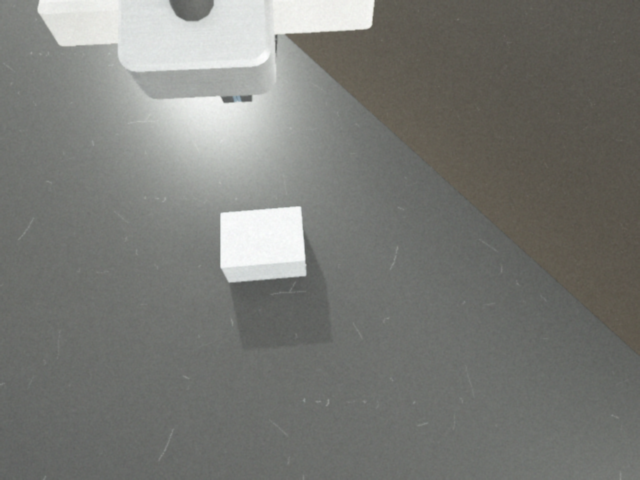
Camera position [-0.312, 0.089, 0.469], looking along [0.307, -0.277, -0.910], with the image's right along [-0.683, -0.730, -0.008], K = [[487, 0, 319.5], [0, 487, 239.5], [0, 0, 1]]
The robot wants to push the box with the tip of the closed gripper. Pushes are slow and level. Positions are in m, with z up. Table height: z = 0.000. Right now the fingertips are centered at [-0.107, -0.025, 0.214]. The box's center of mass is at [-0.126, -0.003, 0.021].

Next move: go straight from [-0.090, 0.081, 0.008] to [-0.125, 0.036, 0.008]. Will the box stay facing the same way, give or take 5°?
No
